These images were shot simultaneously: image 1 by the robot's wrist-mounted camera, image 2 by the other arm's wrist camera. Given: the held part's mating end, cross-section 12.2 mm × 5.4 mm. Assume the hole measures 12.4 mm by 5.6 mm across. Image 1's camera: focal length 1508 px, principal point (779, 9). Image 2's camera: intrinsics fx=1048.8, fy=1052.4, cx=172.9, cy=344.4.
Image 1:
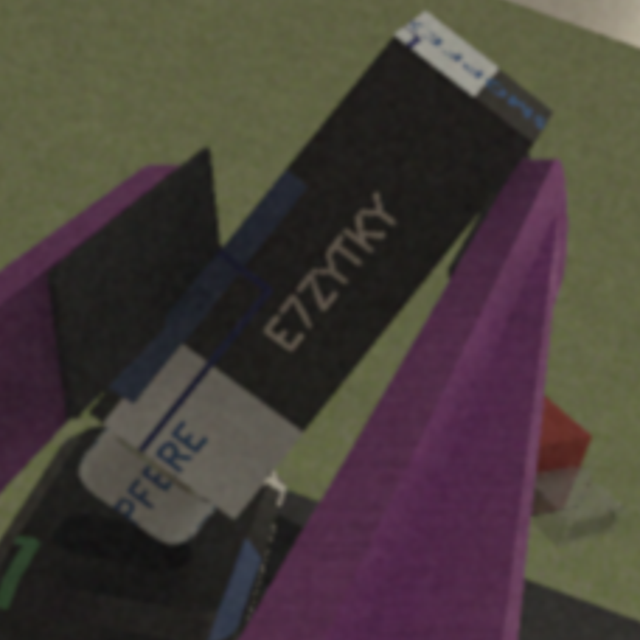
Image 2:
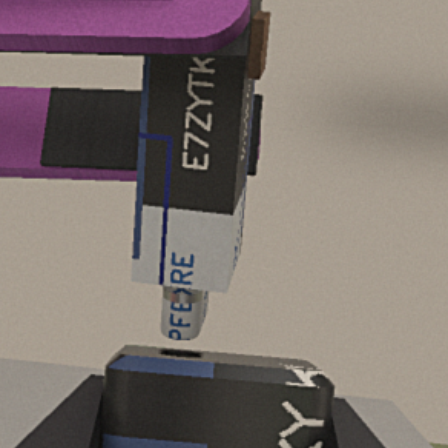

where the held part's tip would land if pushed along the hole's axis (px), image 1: (124, 541)
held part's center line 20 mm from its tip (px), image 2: (194, 179)
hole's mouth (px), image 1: (123, 541)
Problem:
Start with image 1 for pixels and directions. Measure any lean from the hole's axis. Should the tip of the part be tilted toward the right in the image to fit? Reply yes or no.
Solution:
yes
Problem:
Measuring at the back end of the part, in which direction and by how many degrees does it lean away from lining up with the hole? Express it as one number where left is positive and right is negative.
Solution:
-21°
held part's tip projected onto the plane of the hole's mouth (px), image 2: (181, 353)
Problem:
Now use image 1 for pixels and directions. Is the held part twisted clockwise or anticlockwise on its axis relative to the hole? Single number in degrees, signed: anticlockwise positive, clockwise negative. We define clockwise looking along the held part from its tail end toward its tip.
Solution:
-8
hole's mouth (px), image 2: (181, 353)
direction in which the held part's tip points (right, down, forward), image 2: [-0.06, 0.90, 0.43]
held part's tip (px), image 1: (135, 501)
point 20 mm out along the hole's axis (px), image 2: (194, 205)
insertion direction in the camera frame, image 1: [-0.31, 0.93, 0.19]
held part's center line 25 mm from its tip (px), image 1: (298, 298)
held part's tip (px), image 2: (184, 322)
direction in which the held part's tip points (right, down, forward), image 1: [-0.63, 0.76, 0.12]
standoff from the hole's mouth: 4 mm
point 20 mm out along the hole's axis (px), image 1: (174, 346)
